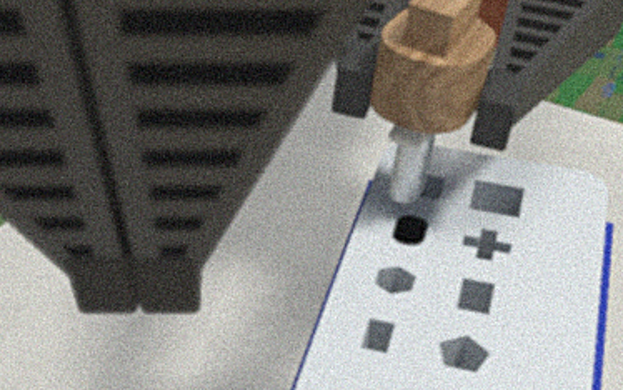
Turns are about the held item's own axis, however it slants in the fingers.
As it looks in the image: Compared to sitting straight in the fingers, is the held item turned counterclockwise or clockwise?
clockwise
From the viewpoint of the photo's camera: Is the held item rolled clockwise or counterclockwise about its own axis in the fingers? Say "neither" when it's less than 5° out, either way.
clockwise
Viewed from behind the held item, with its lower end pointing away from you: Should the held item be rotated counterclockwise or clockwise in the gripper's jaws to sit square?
counterclockwise
